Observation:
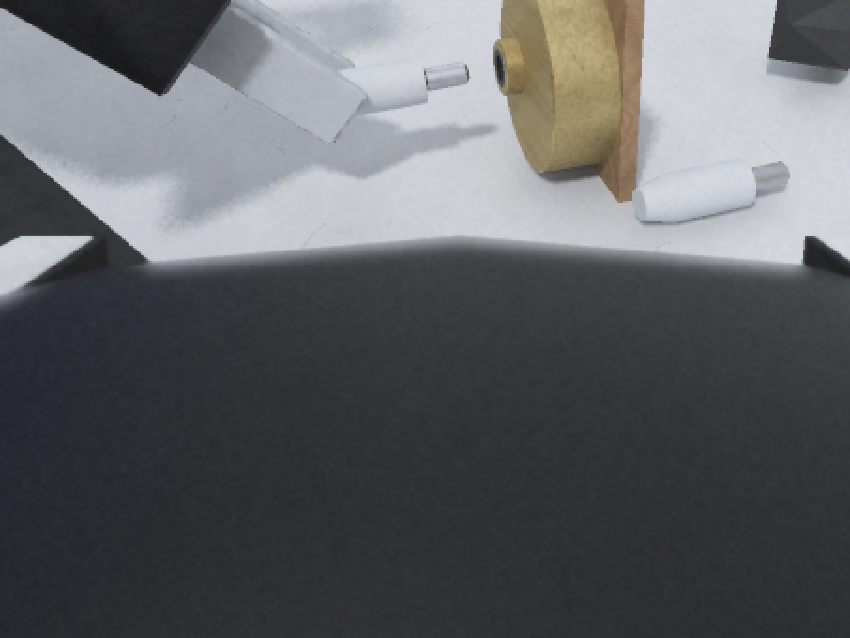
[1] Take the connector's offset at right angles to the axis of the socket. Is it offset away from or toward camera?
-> Toward
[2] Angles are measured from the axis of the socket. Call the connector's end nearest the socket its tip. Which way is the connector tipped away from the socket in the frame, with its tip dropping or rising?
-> rising
